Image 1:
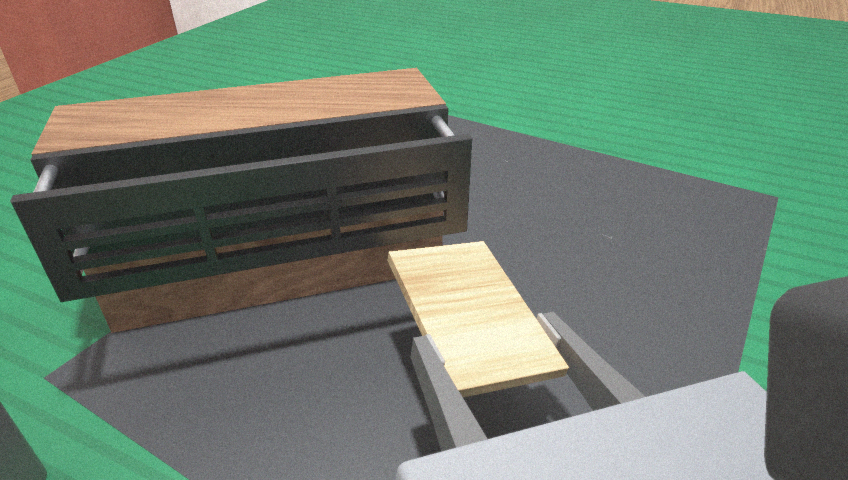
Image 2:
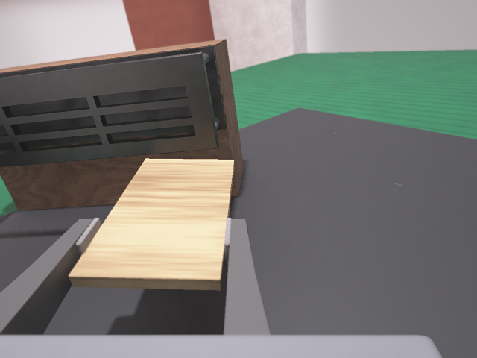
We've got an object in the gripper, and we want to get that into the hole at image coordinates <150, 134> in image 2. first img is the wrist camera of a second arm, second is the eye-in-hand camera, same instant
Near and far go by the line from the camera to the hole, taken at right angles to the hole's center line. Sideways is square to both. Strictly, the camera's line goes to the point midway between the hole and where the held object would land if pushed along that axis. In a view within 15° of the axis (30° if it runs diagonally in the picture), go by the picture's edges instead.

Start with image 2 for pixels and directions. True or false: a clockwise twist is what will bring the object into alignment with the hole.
False

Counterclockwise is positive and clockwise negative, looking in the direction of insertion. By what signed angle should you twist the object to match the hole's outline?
+7.2°

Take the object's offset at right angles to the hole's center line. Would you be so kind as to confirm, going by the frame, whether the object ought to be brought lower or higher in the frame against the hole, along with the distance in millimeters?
Higher, 14.4 mm

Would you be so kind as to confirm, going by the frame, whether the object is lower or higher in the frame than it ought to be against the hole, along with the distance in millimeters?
Lower, 14.4 mm

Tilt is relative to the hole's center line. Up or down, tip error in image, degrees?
Up 2.7°

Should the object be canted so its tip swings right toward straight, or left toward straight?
Right

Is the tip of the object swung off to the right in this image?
No.

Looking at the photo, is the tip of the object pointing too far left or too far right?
It's pointing too far left.

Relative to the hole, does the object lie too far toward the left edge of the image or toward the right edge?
It lies too far toward the right edge.

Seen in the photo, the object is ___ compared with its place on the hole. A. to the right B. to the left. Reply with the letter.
A
